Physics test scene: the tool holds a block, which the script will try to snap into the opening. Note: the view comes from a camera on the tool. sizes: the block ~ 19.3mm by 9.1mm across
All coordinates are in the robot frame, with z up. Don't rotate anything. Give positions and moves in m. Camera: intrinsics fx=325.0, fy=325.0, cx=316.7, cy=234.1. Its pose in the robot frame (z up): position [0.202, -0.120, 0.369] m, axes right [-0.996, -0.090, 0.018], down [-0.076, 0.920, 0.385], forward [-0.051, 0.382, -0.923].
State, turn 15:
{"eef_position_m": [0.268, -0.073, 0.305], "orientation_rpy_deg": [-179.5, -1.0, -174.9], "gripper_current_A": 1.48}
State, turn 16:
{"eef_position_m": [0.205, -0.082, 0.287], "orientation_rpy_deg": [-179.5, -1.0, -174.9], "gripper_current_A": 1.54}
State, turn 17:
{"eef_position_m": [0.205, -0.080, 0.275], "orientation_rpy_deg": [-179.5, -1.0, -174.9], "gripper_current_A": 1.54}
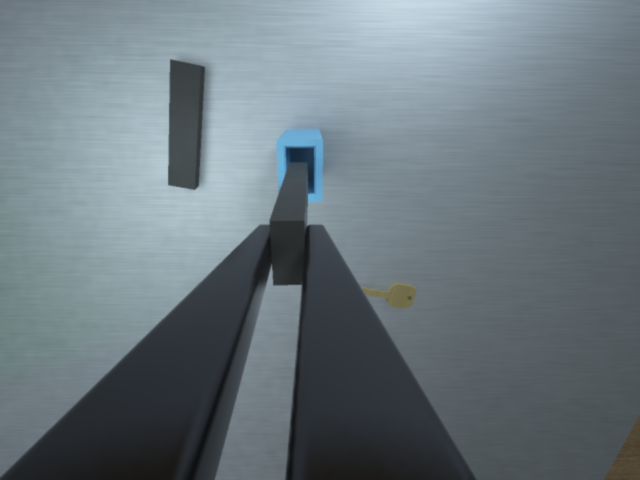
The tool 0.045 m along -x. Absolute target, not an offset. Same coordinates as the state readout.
[0.160, -0.080, 0.275]
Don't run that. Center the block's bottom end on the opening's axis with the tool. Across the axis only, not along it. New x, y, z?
[0.205, -0.081, 0.275]
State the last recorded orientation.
[-179.5, -1.0, -174.9]
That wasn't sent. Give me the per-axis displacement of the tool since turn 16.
[0.000, 0.002, -0.012]
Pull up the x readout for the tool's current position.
0.205
